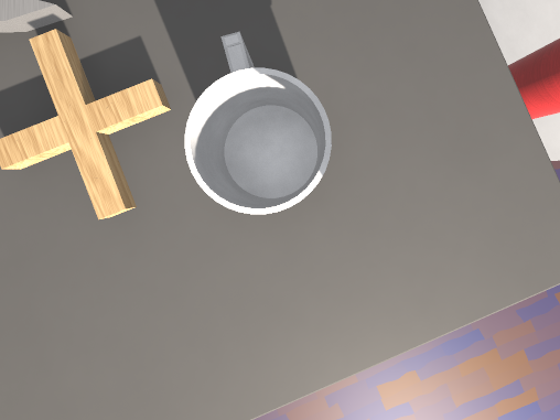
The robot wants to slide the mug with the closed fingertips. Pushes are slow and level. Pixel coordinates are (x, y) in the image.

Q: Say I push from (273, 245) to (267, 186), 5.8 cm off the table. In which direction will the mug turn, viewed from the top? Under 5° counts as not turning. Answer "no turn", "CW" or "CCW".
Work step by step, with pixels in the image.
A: In the image, it goes mostly up.
The center of mass is at (264, 140).
The push's line passes through the center of mass.
Pushing up, through the center of mass, slides it with almost no turn.
Answer: no turn
